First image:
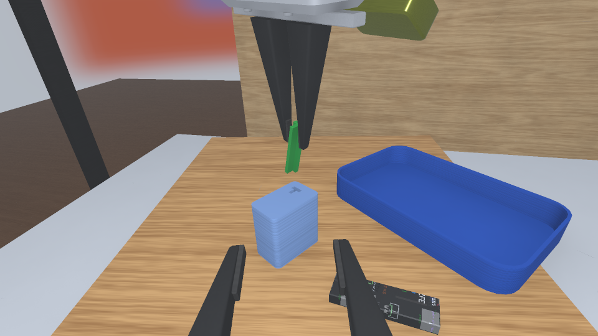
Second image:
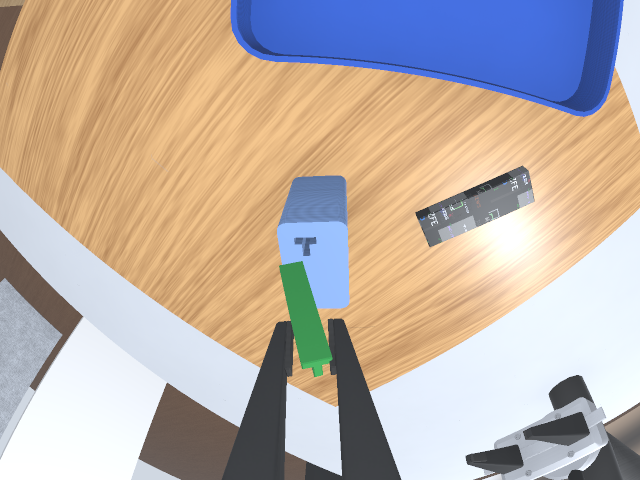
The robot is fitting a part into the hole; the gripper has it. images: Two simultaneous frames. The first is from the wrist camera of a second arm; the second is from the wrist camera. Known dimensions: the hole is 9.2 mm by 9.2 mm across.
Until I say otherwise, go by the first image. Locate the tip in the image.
(290, 170)
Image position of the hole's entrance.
(293, 190)
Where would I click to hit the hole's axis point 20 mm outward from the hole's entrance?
(292, 168)
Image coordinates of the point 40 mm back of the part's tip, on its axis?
(295, 129)
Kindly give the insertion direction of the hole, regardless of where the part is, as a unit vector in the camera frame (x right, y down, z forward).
[0.03, 0.88, 0.48]
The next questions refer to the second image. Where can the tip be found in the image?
(291, 271)
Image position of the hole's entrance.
(305, 246)
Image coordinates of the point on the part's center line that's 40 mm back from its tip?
(315, 358)
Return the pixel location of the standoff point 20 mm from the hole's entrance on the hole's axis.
(300, 277)
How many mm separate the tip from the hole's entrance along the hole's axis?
16.9 mm
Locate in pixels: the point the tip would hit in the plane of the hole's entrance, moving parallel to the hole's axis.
(296, 246)
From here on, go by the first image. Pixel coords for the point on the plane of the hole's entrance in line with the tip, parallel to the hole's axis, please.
(291, 188)
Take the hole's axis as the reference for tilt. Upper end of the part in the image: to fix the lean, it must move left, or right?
left
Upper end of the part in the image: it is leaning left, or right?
right
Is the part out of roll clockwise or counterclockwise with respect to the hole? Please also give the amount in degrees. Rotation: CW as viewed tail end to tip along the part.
0°
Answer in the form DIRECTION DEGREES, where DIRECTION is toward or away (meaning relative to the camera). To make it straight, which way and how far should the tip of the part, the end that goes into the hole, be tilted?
toward 15
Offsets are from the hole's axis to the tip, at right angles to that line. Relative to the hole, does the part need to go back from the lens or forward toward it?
Forward toward the lens, 3.0 mm.
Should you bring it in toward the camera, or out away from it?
In toward the camera
